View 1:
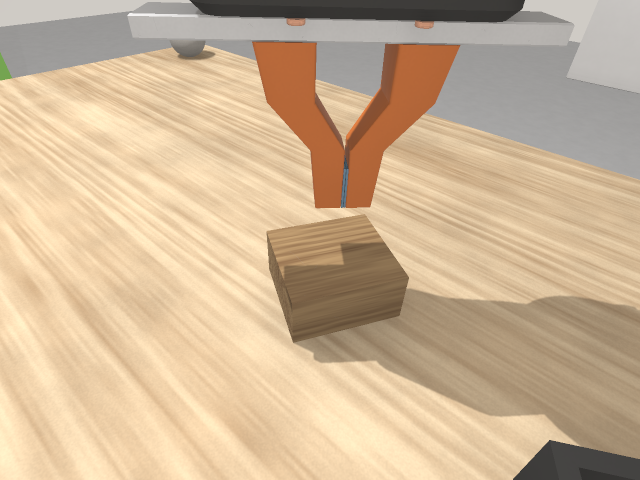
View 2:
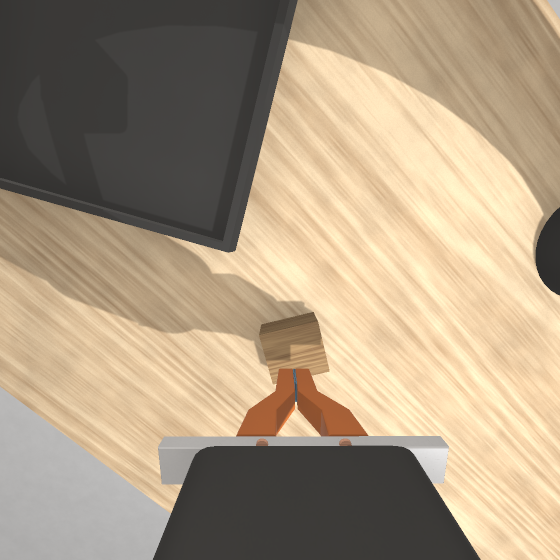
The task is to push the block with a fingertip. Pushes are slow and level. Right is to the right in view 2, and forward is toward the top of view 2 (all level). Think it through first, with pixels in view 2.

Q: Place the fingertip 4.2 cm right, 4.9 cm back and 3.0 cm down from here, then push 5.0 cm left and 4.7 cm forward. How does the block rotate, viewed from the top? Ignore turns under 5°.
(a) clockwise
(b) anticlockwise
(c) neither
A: Center of mass: (293, 346)
Path: (340, 408) to (282, 358)
Looking along the push, its line passes 1.2 cm left of the center of mass.
Pushing on the left turns it clockwise.
Answer: a
